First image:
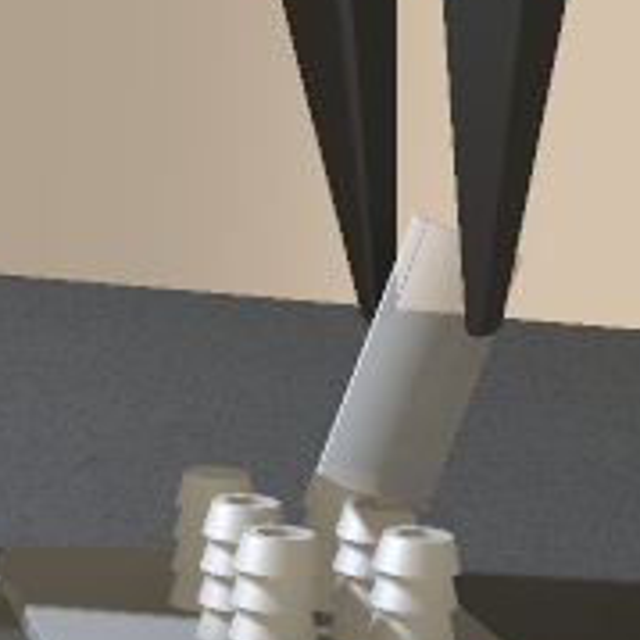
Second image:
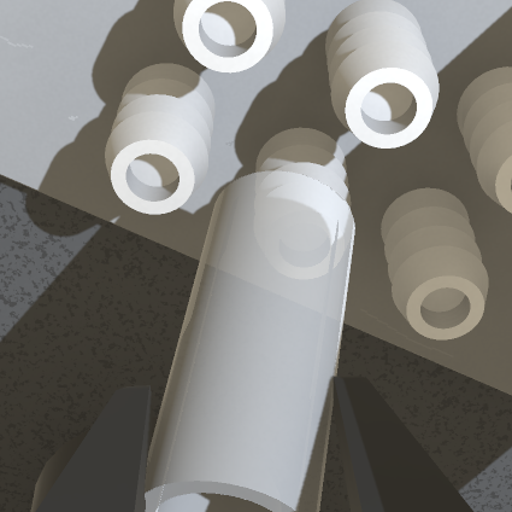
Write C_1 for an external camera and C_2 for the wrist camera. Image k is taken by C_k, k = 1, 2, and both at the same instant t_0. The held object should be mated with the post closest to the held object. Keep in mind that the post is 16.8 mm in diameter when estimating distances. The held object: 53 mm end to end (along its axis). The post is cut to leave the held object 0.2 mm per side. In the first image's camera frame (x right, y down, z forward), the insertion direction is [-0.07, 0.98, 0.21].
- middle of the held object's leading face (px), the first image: (370, 492)
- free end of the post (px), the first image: (380, 503)
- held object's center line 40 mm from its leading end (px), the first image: (444, 298)
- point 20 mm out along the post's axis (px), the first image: (387, 402)
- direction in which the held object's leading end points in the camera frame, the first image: [-0.35, 0.93, 0.13]
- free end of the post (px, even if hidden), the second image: (304, 245)
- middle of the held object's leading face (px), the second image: (283, 223)
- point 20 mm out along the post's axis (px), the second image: (307, 316)
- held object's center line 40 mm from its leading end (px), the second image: (241, 440)
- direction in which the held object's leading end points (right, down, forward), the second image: [0.15, -0.72, 0.68]
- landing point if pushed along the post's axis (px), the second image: (283, 212)
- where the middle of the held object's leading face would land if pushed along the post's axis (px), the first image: (368, 509)

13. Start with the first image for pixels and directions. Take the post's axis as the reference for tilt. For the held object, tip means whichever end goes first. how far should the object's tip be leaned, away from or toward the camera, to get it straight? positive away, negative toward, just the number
+4.6°

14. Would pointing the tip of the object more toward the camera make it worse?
Yes

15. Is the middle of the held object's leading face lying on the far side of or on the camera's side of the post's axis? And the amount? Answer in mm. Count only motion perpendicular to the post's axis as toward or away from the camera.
camera's side, 7 mm

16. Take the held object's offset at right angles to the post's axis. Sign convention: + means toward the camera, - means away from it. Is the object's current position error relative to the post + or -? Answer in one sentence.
The error is +.
